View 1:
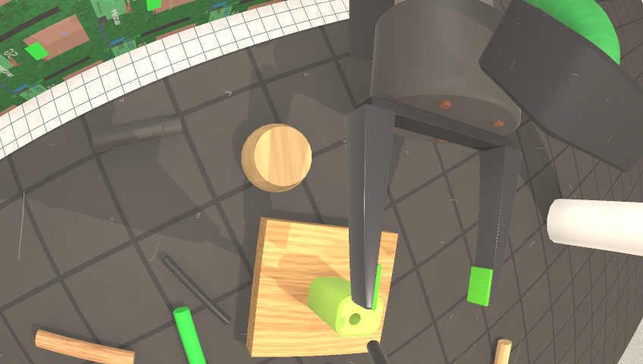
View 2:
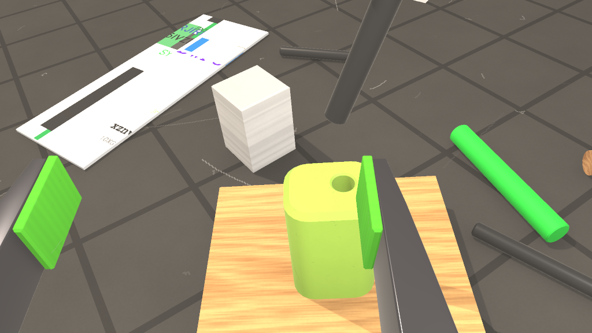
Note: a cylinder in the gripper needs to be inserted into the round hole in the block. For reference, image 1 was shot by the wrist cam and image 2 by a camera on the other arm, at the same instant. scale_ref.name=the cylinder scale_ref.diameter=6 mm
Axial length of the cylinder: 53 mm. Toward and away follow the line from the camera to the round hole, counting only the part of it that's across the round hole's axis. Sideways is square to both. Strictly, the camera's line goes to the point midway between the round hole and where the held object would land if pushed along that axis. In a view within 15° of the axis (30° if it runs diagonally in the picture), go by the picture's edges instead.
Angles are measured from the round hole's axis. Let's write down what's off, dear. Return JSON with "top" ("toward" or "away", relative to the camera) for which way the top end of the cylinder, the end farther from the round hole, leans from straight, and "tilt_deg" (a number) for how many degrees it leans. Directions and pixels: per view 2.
{"top": "away", "tilt_deg": 2}

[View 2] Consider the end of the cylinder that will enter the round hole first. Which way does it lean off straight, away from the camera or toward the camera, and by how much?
Toward the camera, 2°

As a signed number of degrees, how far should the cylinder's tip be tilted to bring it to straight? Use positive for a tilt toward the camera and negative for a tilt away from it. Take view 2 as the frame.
-2°

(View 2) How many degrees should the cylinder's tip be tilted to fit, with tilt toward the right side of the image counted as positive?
20°

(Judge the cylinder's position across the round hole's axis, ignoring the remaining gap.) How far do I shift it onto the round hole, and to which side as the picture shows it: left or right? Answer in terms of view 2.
2.1 mm to the right

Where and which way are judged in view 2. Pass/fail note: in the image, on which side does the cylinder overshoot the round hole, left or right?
Left

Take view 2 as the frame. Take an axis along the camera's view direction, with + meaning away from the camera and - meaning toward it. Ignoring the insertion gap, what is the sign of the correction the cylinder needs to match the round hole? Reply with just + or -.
-

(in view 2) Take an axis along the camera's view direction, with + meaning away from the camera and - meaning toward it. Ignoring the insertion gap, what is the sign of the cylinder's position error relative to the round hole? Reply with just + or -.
+

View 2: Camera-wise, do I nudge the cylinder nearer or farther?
nearer
